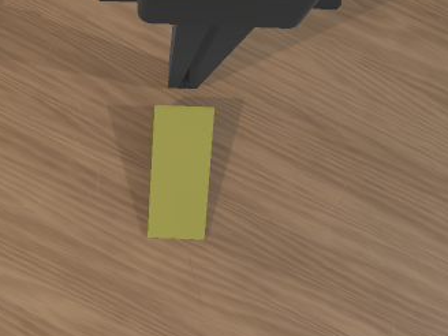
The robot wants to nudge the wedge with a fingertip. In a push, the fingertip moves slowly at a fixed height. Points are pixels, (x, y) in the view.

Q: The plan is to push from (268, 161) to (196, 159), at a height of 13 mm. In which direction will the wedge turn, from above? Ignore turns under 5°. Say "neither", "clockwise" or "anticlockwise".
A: neither
